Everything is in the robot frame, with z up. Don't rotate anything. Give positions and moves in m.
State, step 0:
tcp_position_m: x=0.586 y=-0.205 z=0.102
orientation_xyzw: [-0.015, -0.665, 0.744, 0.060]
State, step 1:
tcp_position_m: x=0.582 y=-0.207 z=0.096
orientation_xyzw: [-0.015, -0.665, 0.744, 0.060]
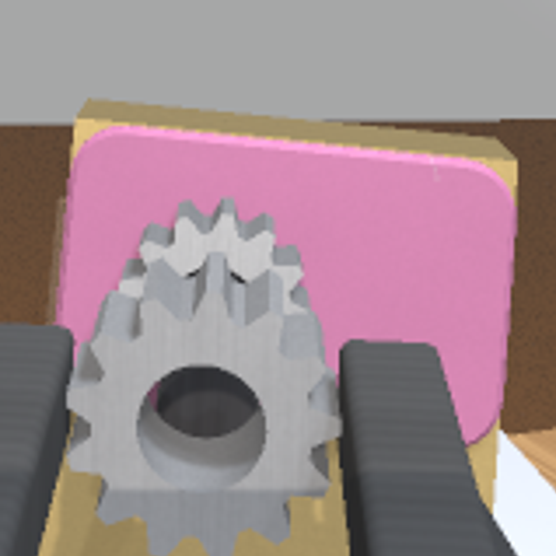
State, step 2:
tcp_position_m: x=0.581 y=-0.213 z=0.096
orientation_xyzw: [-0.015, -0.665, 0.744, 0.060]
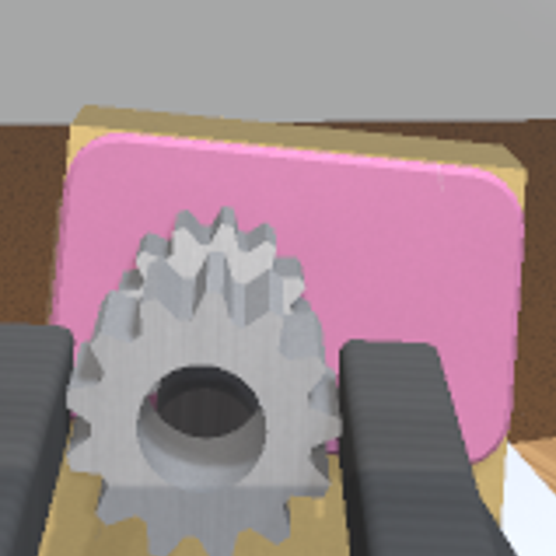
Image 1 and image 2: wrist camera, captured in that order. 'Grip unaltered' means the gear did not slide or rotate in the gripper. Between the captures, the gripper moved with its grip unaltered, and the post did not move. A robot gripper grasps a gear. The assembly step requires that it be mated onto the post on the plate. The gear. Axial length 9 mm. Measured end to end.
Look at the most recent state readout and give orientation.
[-0.015, -0.665, 0.744, 0.060]

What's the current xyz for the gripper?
x=0.581 y=-0.213 z=0.096
